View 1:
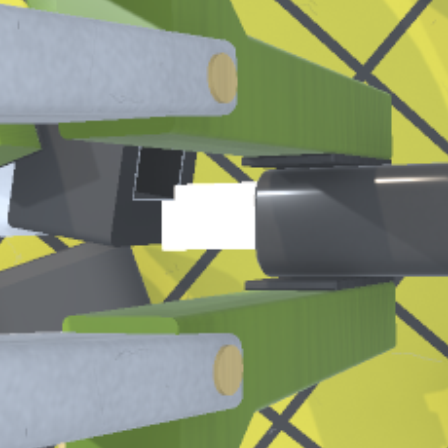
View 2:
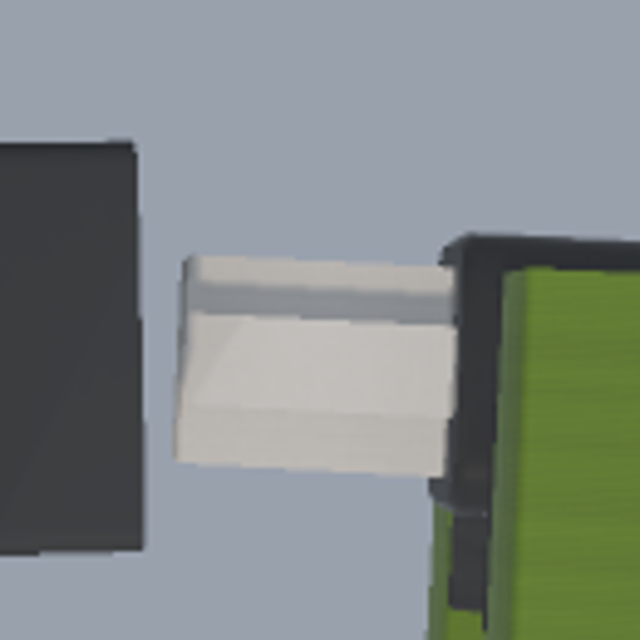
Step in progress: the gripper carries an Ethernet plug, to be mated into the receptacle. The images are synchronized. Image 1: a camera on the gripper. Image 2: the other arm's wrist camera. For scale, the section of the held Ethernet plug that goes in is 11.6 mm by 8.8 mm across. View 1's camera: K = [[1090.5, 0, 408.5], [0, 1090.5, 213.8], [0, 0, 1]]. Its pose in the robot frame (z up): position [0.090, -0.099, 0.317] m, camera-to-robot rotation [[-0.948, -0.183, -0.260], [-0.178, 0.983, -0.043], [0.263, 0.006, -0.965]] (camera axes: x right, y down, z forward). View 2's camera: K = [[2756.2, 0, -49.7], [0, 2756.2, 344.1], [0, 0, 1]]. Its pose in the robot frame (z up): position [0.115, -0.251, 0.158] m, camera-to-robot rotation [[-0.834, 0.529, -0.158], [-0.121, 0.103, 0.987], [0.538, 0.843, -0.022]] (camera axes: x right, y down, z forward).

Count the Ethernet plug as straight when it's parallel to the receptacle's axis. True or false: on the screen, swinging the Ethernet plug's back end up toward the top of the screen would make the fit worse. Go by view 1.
True
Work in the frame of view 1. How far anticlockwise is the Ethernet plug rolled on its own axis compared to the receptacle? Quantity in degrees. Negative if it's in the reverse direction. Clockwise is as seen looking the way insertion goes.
0
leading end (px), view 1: (184, 225)
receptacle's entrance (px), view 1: (159, 173)
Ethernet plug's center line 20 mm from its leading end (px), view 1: (314, 222)
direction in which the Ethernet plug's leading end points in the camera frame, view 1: [-0.94, 0.02, 0.35]
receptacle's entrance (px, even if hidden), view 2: (105, 347)
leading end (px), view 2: (178, 358)
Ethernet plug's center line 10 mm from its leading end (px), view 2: (355, 367)
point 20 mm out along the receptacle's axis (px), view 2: (463, 338)
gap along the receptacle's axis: 5.3 mm
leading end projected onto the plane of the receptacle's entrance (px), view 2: (85, 360)
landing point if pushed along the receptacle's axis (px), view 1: (150, 218)
